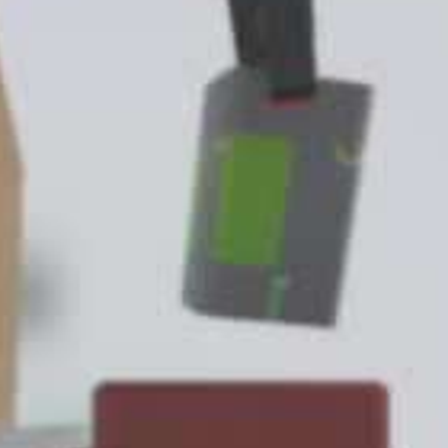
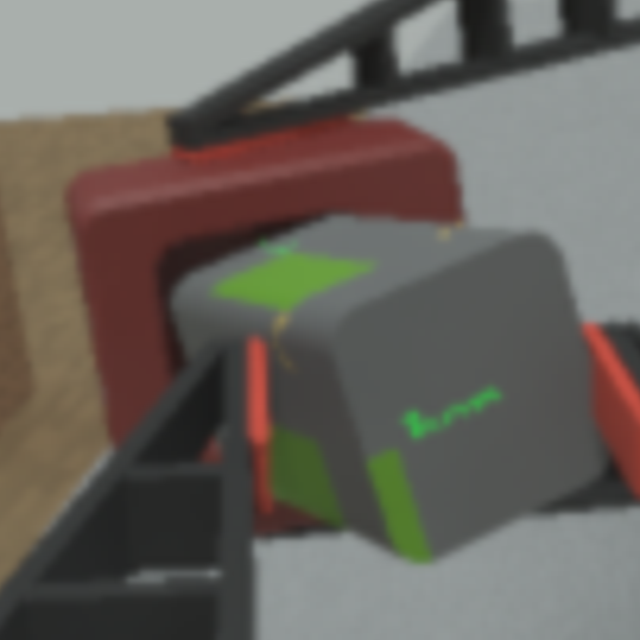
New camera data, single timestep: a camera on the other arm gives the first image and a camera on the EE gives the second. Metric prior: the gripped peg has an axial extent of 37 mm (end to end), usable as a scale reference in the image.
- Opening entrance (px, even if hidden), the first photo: (243, 389)
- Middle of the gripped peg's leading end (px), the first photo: (254, 314)
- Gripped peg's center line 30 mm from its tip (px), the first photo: (278, 135)
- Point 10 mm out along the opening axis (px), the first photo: (243, 333)
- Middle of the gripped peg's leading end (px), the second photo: (294, 347)
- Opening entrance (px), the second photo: (275, 332)
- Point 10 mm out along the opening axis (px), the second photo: (292, 356)
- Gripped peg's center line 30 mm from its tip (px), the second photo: (435, 385)
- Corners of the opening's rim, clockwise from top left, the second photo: (152, 249), (364, 209), (391, 410), (187, 453)
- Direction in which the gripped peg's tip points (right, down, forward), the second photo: [-0.41, -0.08, 0.91]
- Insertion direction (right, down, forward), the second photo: [-0.18, -0.24, 0.95]
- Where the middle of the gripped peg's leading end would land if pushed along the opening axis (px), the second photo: (272, 316)
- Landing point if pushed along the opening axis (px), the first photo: (254, 390)

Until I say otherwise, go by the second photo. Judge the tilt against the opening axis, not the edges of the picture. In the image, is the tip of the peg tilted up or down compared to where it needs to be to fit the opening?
down

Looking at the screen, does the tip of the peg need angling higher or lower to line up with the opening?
Higher

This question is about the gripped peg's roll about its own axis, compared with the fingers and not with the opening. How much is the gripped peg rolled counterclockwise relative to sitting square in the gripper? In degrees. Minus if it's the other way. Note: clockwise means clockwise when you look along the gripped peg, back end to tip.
17

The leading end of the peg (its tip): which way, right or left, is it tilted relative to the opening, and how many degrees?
Left, 14°

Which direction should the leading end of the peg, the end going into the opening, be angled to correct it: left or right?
right

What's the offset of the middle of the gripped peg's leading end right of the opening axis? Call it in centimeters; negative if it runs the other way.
-0.04

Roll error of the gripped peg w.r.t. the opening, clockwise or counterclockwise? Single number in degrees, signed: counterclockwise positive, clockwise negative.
8

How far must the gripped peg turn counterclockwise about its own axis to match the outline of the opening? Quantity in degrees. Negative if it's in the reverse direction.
-8

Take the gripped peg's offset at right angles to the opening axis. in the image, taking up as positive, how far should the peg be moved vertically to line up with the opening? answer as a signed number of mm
-1.9 mm

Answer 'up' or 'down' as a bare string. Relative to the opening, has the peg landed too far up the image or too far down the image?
up
